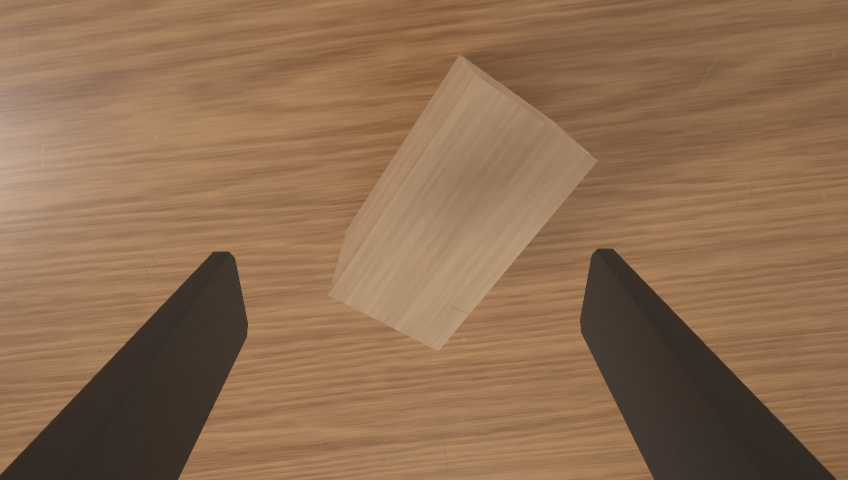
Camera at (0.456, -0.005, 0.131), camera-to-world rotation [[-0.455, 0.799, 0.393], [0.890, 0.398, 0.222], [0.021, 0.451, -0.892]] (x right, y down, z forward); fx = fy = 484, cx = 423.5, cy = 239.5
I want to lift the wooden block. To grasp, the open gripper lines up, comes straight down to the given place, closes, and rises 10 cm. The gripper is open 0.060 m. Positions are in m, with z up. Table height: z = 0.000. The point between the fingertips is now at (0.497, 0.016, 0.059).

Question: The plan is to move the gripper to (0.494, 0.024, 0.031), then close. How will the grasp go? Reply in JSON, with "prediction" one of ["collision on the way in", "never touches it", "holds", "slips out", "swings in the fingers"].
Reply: {"prediction": "holds"}

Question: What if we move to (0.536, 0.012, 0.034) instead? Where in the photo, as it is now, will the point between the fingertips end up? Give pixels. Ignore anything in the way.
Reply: (329, 347)

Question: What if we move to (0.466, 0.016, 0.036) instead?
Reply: (486, 102)

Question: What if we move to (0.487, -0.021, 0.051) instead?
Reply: (240, 132)

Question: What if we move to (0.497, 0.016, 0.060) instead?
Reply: (414, 293)

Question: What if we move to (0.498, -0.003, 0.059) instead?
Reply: (311, 251)

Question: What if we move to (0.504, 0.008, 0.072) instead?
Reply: (343, 351)

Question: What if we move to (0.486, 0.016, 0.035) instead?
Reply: (437, 188)
